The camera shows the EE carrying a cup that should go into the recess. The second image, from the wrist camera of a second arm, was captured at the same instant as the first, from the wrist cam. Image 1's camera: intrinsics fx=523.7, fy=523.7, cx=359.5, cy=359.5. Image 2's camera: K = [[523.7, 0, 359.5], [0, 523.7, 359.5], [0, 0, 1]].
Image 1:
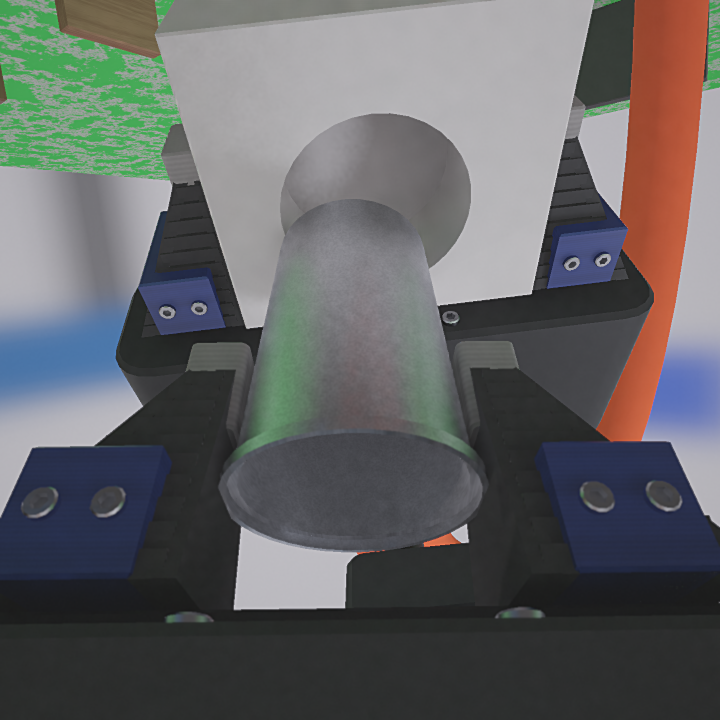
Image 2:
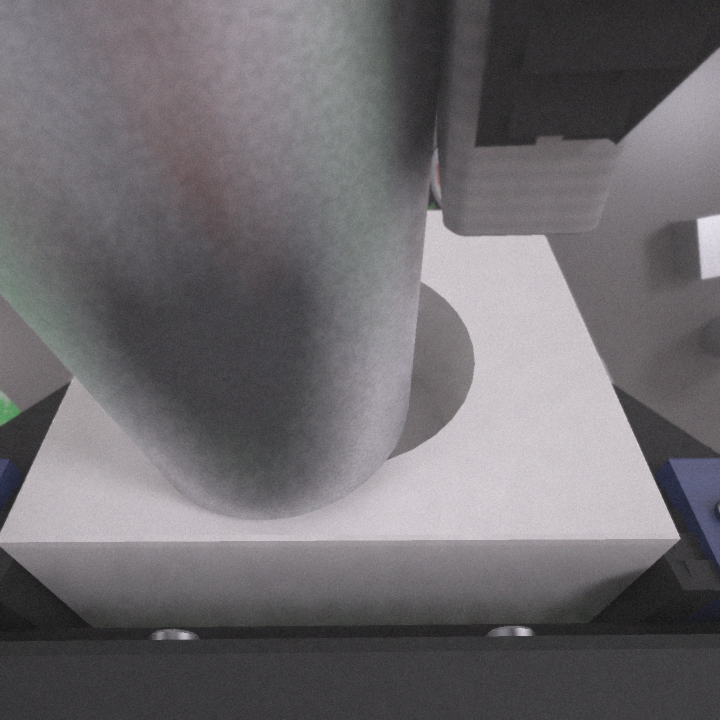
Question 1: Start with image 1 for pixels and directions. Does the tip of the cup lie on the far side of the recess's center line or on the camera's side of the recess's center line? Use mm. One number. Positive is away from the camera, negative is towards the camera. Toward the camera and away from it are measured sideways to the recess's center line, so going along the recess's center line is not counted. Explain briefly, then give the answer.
Image 1: tip at [352, 262], recess at [376, 211]
Image 2: tip at [279, 396], recess at [331, 344]
Let g be the gap along the axis, d the offset away from image 1's camera, and s the offset to the right in image 1
s ≈ -7.3 mm
In image 1 it looks 9.4 mm out along the axis: 0.52 g + 0.85 d + 0.05 s = 9.4
In image 2 it looks -6.4 mm out along the axis: 0.7 g - 0.71 d + 0.04 s = -6.4
Solving: g = 1.8 mm, d = 10.4 mm
Answer: +10.4

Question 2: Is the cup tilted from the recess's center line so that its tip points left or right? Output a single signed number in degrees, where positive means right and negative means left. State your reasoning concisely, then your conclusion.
Tip at [352, 262]
50 mm back along its center line: [353, 457]
If it were straight, that would be at [380, 446]
The difference has a component of 29.2 px left
At about 6.18 px/mm, that's 29.2 / 6.18 = 4.7 mm
Its rear end leans asin(4.7 / 50) = 5° that way, so its tip points right
Answer: +5

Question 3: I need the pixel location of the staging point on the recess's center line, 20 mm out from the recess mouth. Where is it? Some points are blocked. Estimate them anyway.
[389, 267]

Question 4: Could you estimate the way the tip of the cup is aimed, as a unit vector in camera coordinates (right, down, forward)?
[-0.01, -0.76, 0.65]

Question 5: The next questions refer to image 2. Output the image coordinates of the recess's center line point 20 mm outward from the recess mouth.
[328, 222]

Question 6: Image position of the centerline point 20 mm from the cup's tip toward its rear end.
[241, 274]

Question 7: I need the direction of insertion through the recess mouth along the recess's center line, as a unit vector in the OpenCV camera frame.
[-0.02, 0.68, 0.73]

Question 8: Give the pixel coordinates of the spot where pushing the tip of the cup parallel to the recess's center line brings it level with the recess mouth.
[281, 405]

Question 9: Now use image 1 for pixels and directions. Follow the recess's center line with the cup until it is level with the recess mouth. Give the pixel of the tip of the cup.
[351, 258]
